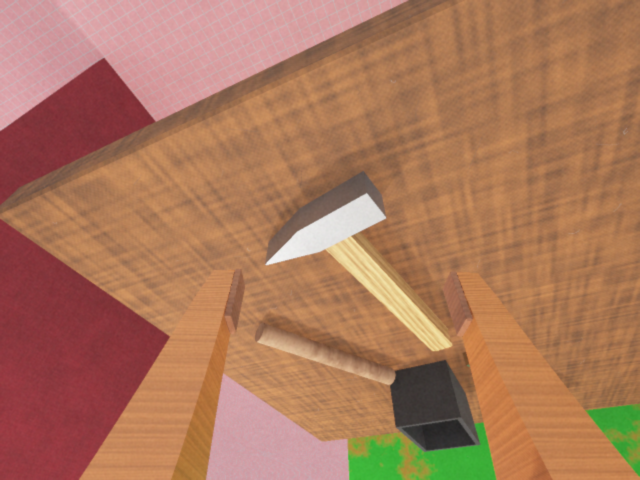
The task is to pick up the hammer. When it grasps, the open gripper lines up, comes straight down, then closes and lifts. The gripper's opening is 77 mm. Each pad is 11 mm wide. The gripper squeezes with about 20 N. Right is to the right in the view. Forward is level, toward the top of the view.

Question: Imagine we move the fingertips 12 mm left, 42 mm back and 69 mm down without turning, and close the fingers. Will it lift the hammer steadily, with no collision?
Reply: Yes.

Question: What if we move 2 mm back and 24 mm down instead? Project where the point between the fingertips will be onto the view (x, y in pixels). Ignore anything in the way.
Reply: [342, 237]

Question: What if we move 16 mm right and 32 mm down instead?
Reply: [376, 222]

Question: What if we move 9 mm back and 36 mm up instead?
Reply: [348, 382]
